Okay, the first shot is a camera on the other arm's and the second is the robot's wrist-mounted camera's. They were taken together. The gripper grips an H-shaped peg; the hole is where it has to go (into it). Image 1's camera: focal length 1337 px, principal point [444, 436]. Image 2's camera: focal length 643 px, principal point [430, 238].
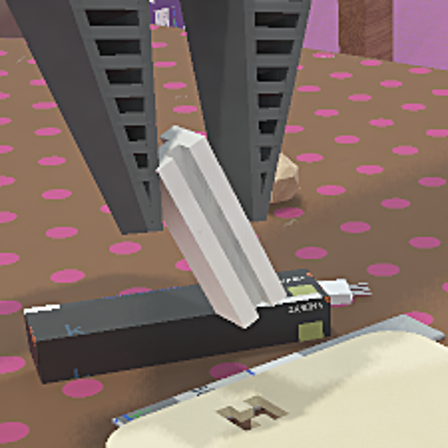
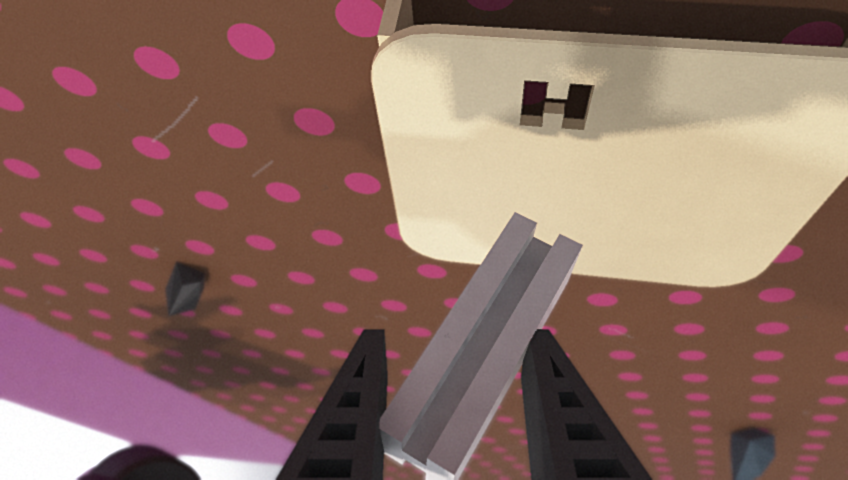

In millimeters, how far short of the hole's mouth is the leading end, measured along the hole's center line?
30 mm
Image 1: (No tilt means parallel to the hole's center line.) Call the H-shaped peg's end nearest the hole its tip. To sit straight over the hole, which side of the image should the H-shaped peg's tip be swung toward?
Left
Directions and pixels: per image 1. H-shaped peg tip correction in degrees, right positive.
-21
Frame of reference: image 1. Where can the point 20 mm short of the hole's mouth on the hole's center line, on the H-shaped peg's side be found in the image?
[247, 337]
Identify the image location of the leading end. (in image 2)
[542, 248]
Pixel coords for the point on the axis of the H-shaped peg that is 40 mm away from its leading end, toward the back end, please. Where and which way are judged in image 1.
[172, 158]
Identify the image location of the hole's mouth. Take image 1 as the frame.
[252, 412]
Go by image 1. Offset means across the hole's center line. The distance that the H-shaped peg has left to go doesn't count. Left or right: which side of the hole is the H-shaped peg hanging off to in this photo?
right
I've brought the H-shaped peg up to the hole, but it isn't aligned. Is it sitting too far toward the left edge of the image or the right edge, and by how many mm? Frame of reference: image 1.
The right edge, 1 mm
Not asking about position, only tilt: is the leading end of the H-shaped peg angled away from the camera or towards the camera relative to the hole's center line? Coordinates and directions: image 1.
Away
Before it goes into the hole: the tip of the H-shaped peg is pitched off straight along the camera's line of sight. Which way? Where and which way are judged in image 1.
Away from the lens
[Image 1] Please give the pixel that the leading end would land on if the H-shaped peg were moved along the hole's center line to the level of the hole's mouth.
[258, 418]
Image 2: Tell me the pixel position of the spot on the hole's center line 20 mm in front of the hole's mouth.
[550, 191]
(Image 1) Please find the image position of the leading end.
[251, 304]
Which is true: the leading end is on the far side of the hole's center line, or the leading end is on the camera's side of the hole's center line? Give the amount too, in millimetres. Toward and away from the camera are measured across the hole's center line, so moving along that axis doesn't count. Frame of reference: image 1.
Camera's side, 3 mm
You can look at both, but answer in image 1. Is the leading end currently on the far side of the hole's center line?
No
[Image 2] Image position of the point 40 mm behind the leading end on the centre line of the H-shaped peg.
[424, 445]
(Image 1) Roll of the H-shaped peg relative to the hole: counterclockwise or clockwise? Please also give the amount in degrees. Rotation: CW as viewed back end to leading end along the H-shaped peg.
Clockwise, 3°
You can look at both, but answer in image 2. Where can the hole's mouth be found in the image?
[555, 106]
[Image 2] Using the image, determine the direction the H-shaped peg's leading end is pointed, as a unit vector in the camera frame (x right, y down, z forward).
[0.51, -0.71, 0.47]
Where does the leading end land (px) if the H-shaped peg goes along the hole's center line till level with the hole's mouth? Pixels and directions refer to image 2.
[550, 117]
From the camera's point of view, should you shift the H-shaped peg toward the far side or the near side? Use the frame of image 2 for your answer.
The near side
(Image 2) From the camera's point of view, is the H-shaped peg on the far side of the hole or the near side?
The far side
